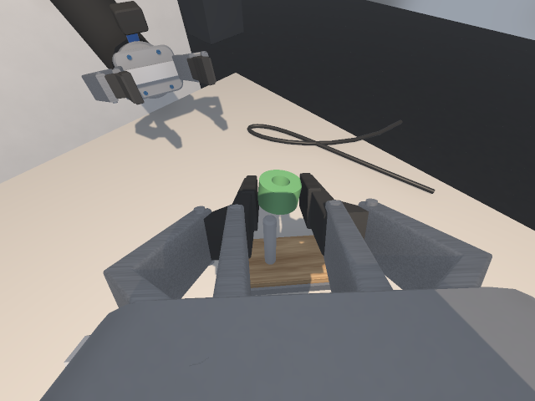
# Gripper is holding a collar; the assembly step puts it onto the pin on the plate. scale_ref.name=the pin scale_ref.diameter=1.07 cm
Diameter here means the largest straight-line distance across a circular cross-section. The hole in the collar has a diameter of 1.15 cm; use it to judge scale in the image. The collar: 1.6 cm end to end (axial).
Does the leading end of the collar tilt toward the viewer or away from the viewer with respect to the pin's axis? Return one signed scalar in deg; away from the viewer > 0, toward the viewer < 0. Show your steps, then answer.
If it were straight, the collar would be seen about 45° from end-on
It's seen about 52° from end-on
Its back end leans 52 - 45 = 7° away from the viewer, so its leading end points toward the viewer
So: -7

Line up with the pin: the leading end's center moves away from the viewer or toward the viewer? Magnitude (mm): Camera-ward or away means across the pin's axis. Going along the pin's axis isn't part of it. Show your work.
Leading end at (277, 201), pin at (269, 218)
Gap along the axis ≈ 24.4 mm
Pushed straight on, it lands at (276, 224)
Its miss has a component of 6.1 px toward the viewer
Scale that way ≈ 1.01 px/mm
Offset = 6.1 / 1.01 = 6.0 mm
So: 6.0 mm away

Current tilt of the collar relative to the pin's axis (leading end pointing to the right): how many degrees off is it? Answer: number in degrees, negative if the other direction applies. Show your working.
Leading end at (277, 201)
10 mm back along its center line: (279, 189)
If it were straight, that would be at (277, 190)
The difference has a component of 1.8 px to the right
At about 1.57 px/mm, that's 1.8 / 1.57 = 1.1 mm
Its back end leans asin(1.1 / 10) = 6° that way, so its leading end points to the left
So: -6

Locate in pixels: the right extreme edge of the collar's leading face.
(297, 203)

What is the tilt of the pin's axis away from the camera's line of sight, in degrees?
41

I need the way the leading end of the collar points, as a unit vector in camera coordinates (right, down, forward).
[-0.10, 0.78, 0.62]

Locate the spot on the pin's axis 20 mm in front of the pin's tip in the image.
(269, 199)
